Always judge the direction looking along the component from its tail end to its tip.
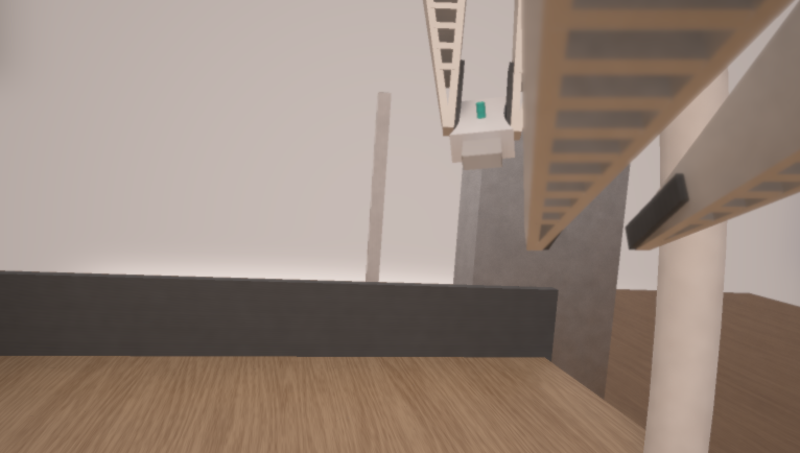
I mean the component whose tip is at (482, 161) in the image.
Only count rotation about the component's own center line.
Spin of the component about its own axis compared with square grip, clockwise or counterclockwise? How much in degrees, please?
Clockwise, 9 degrees

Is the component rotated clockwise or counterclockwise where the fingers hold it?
Clockwise
